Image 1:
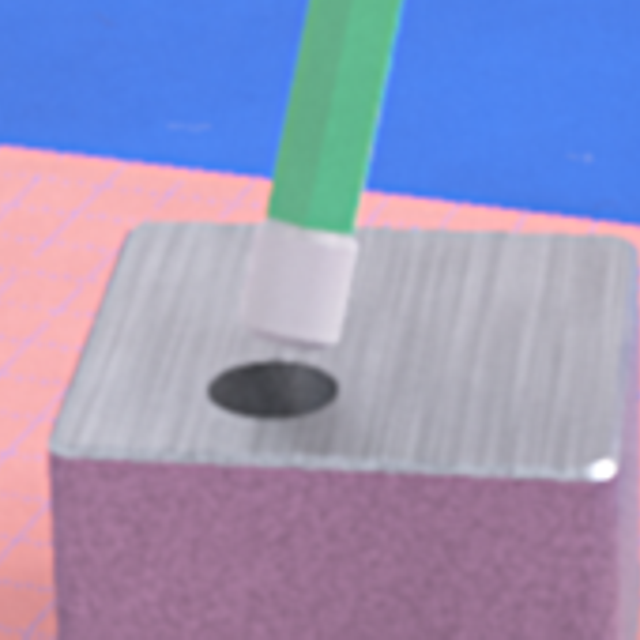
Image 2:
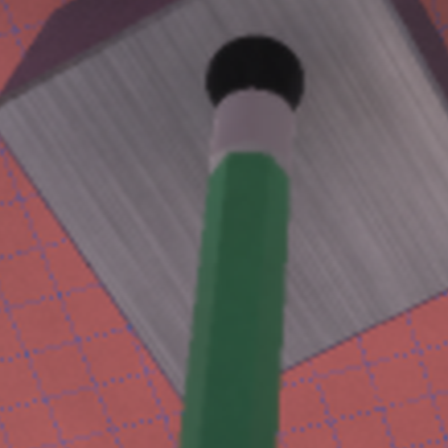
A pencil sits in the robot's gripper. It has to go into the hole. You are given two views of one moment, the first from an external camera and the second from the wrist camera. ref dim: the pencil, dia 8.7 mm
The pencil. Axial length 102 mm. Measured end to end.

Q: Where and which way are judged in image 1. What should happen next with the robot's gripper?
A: Swing the pencil's back end 14° left and 17° to the near side, pivoting on its leading end. Shift the pencil 1.2 mm left and 1.8 mm to the near side. Then slide it straight in.
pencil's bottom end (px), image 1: (285, 340)
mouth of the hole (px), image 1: (272, 389)
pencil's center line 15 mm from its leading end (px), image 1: (321, 168)
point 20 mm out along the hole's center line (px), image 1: (265, 172)
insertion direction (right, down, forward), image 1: [0.06, 0.95, 0.30]
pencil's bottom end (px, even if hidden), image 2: (254, 111)
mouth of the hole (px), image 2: (255, 82)
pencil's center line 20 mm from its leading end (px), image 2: (243, 249)
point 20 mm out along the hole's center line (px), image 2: (244, 151)
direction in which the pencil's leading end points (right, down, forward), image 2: [0.00, -0.65, 0.76]
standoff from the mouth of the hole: 3.7 mm
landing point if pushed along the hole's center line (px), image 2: (256, 100)
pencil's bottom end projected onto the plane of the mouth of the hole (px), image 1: (287, 379)
